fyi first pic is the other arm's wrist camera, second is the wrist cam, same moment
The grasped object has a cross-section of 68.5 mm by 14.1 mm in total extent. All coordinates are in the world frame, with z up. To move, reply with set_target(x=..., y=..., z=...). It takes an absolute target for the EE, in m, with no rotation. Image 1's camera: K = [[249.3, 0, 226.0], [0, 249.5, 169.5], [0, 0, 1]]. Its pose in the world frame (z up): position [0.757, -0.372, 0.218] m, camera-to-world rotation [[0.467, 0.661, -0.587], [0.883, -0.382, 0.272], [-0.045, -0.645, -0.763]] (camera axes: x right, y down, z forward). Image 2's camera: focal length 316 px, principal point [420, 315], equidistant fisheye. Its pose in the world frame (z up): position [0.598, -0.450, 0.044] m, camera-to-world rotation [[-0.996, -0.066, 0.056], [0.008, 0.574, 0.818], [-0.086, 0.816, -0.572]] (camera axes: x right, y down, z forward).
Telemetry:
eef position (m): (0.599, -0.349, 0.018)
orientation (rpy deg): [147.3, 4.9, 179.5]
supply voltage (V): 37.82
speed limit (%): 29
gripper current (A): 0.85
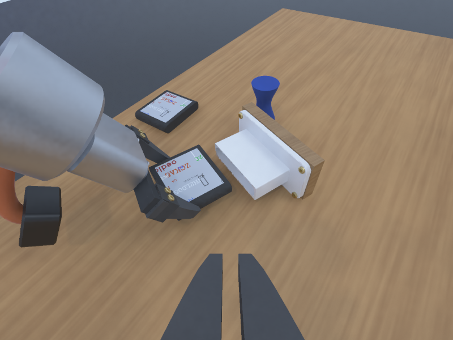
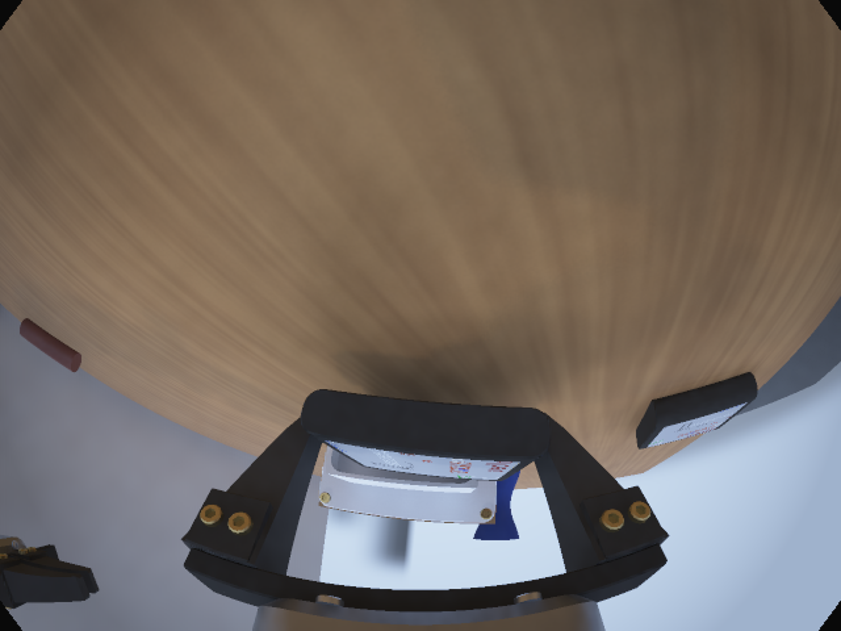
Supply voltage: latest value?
37.82 V
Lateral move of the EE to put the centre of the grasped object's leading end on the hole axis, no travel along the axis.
set_target(x=0.615, y=-0.348, z=0.019)
